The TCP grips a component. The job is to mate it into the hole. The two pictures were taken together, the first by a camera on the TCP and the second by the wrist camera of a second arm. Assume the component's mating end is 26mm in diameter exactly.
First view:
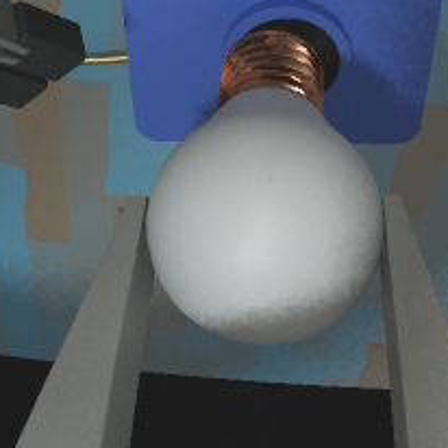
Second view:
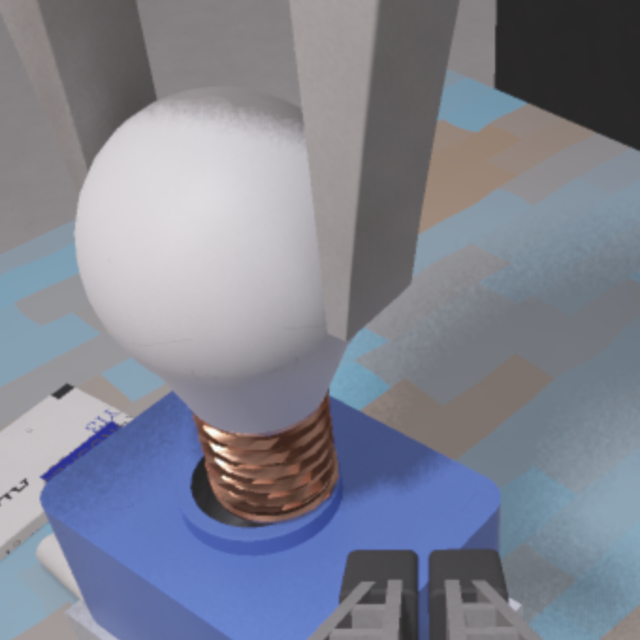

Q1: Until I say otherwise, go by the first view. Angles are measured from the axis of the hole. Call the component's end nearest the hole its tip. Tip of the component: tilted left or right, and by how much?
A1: Right by 2°
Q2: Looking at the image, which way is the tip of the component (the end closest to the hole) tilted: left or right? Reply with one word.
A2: right
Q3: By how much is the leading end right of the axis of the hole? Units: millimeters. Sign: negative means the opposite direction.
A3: -3
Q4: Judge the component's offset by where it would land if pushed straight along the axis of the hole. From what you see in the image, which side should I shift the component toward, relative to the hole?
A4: The right
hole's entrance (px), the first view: [286, 63]
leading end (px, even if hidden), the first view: [272, 69]
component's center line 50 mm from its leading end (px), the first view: [265, 206]
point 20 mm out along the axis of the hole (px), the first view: [287, 112]
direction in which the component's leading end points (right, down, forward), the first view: [-0.02, -0.66, 0.75]
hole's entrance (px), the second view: [258, 476]
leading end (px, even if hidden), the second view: [275, 478]
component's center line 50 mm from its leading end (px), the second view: [238, 276]
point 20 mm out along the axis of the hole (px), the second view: [242, 403]
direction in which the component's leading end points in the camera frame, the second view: [0.00, 0.65, 0.76]
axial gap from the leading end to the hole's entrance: 1 mm
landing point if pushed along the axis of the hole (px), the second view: [275, 480]
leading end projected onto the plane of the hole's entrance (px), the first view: [272, 67]
